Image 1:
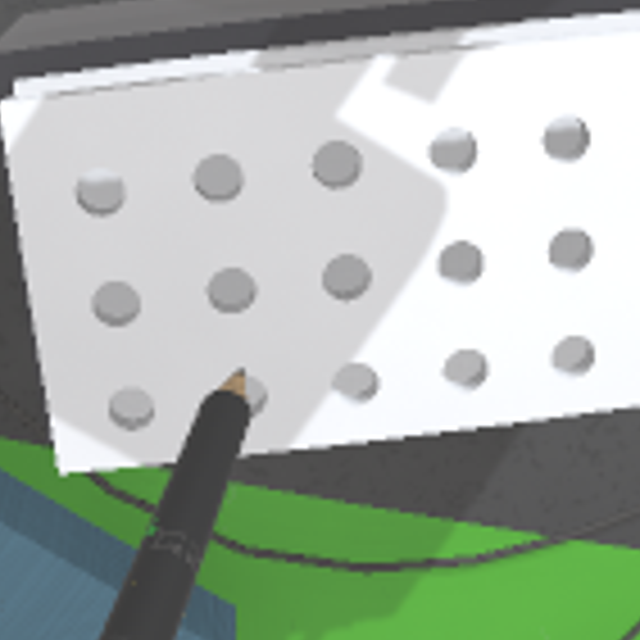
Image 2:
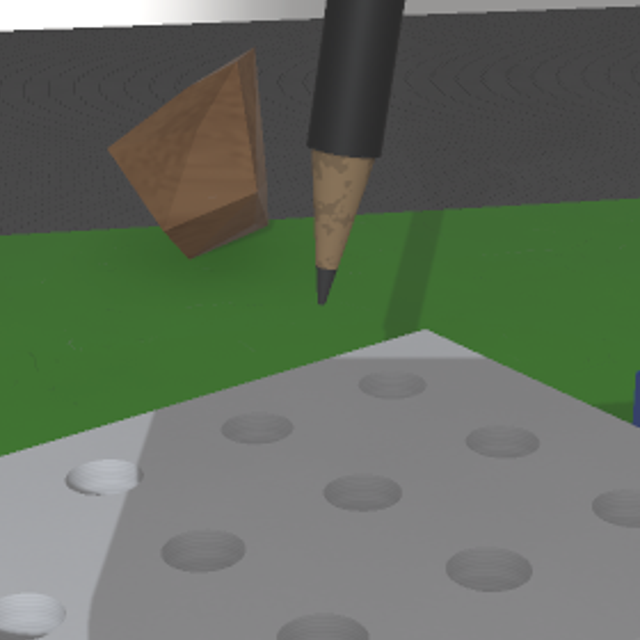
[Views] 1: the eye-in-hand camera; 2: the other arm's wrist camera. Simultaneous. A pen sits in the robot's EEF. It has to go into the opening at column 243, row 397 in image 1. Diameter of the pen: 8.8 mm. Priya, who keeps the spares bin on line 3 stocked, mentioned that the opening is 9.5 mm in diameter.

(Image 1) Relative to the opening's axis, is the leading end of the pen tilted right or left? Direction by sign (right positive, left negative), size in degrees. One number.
10.7

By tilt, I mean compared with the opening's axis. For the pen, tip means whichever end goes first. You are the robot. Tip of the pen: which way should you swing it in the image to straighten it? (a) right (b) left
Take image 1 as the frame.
b

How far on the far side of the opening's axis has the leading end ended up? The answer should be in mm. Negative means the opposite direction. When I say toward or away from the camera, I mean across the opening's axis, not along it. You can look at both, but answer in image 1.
-15.1

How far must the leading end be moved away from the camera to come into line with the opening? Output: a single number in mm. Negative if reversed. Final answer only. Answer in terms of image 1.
15.1

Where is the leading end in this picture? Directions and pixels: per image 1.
[241, 369]

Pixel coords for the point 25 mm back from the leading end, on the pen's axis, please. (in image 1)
[218, 430]

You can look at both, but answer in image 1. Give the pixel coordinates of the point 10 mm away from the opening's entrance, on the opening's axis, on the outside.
[245, 417]

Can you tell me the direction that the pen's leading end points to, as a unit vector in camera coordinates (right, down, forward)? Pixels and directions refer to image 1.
[0.24, -0.31, 0.92]

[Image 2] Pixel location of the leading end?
[321, 304]

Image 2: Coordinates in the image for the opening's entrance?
[257, 428]

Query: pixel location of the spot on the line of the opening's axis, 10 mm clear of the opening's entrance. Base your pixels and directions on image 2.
[255, 357]

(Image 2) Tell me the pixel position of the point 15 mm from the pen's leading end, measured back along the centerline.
[339, 179]

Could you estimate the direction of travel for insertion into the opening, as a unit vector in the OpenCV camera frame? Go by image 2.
[0.01, 0.92, 0.39]

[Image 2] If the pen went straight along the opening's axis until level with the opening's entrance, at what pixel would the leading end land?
[323, 470]

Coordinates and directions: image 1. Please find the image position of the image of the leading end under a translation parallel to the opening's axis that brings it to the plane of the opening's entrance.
[237, 326]
